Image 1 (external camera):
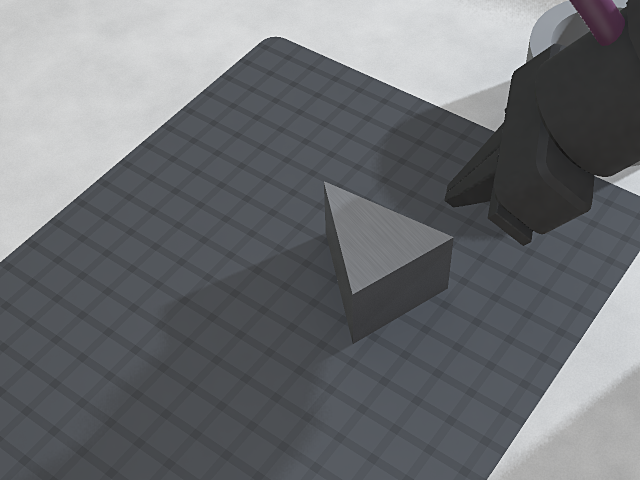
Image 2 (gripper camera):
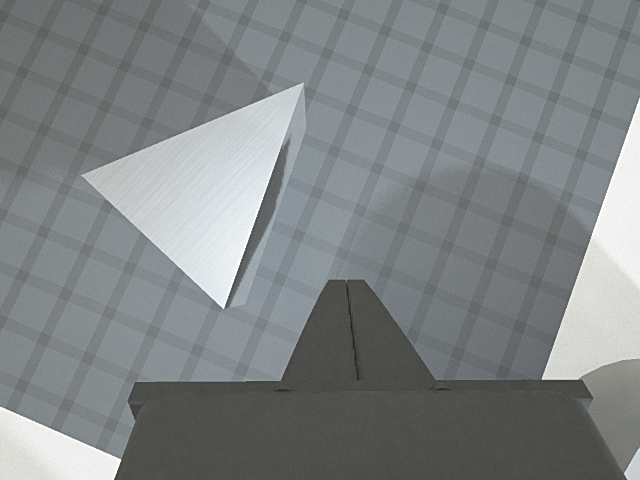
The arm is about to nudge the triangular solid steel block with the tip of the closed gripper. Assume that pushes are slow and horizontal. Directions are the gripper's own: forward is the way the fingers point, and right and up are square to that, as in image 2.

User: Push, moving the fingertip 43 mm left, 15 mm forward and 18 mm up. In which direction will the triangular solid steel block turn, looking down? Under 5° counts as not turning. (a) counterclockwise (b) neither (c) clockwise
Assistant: c
